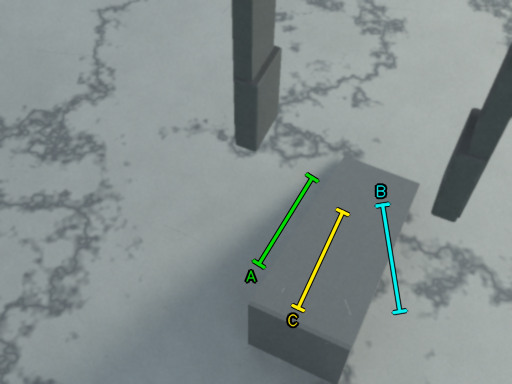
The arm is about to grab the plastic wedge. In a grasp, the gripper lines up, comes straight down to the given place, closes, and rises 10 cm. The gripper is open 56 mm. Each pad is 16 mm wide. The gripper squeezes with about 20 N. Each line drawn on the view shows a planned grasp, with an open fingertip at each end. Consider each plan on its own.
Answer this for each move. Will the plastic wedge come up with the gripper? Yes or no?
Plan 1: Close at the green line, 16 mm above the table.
No
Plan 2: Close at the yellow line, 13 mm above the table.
No
